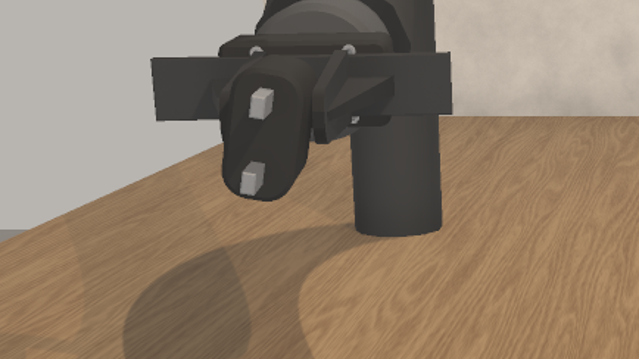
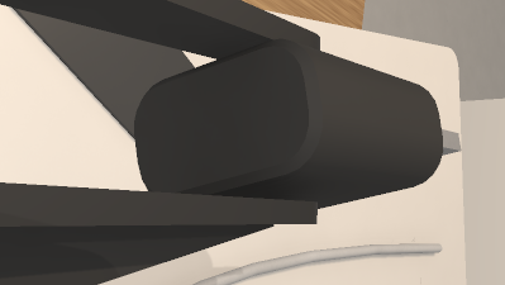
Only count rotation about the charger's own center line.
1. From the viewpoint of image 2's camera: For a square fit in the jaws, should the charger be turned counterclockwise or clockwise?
clockwise
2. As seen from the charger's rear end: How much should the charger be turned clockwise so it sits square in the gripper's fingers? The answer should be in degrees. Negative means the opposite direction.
11
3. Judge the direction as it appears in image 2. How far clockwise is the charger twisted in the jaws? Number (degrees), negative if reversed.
-11
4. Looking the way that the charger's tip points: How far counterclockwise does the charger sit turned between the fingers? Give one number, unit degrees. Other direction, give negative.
11
